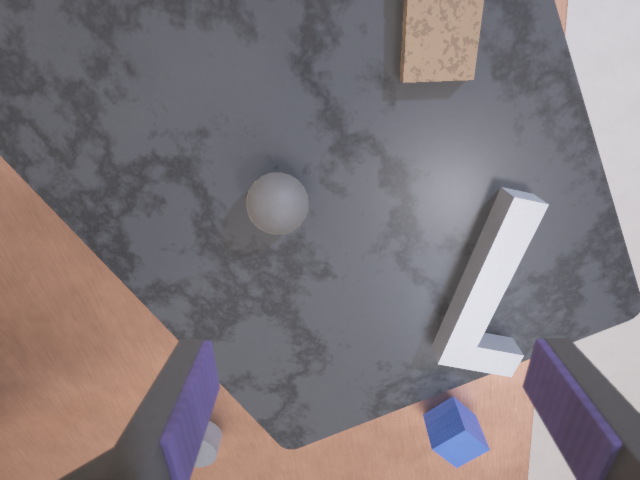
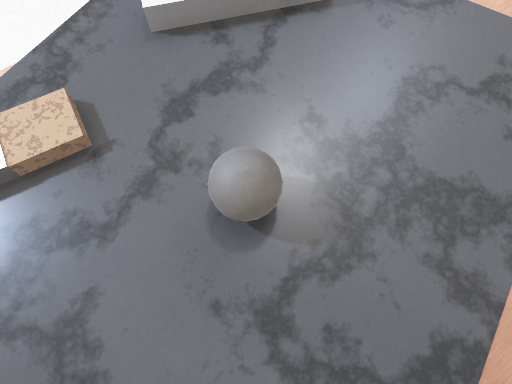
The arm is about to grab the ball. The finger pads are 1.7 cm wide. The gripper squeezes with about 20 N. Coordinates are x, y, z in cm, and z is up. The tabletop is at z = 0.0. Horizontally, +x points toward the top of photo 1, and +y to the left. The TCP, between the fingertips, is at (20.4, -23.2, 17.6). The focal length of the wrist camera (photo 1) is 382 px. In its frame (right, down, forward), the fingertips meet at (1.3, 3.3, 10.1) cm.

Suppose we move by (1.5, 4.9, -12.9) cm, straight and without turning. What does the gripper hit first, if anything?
Nothing

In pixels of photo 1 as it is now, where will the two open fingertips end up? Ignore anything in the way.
(187, 172) and (334, 170)
